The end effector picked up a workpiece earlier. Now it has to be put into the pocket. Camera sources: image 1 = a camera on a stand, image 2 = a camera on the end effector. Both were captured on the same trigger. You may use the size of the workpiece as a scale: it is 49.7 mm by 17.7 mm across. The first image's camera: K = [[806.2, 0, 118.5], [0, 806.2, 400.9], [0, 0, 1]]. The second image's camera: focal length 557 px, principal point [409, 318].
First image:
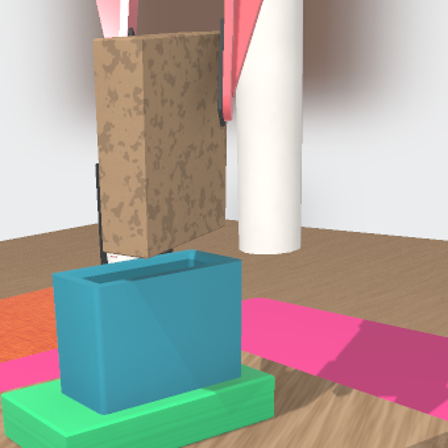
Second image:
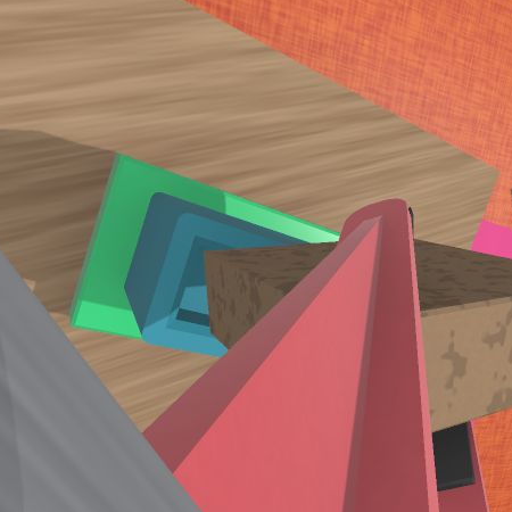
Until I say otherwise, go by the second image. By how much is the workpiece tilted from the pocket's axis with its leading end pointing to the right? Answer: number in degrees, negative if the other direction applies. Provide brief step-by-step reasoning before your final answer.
Leading end at [313, 280]
50 mm back along its center line: [441, 333]
If it were straight, that would be at [426, 351]
The difference has a component of 15.6 px to the right
At about 5.25 px/mm, that's 15.6 / 5.25 = 3.0 mm
Its back end leans asin(3.0 / 50) = 3° that way, so its leading end points to the left
Final answer: -3
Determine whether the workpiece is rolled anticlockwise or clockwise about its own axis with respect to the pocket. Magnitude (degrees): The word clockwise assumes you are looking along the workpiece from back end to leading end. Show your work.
Across its leading end, its midline runs from [312, 245] to [315, 313]
Matched to the pocket, that would run from [324, 246] to [303, 313]
So it's rolled about 21° anticlockwise
Final answer: Anticlockwise, 21°
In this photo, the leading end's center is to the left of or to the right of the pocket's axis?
Right
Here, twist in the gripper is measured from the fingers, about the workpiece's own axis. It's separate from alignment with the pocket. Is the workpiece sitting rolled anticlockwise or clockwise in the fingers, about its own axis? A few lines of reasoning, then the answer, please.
Across its leading end, its midline runs from [312, 245] to [315, 313]
Square in the fingers, that would run from [299, 249] to [327, 309]
So it's rolled about 24° clockwise
Final answer: Clockwise
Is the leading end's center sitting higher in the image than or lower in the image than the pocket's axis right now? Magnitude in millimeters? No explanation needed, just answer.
Higher, 10.1 mm
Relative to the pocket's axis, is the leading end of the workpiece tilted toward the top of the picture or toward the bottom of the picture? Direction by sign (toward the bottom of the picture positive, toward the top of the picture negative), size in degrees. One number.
3
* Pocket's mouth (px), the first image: [148, 266]
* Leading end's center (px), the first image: [167, 239]
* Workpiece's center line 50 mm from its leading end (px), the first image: [164, 83]
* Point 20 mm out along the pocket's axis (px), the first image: [146, 210]
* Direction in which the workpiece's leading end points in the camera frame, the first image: [0.04, 0.90, 0.43]
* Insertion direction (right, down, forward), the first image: [0.05, 0.93, 0.36]
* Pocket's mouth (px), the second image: [289, 310]
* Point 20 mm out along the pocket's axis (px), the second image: [318, 334]
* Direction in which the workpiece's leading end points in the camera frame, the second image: [-0.56, -0.23, 0.80]
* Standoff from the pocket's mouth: 10.9 mm
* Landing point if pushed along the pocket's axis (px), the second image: [298, 270]
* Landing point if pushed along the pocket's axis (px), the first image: [167, 270]
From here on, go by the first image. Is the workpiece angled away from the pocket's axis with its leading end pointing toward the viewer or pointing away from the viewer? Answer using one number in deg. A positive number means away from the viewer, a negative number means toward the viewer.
4
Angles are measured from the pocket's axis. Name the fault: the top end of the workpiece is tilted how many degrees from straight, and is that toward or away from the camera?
4 degrees toward the camera
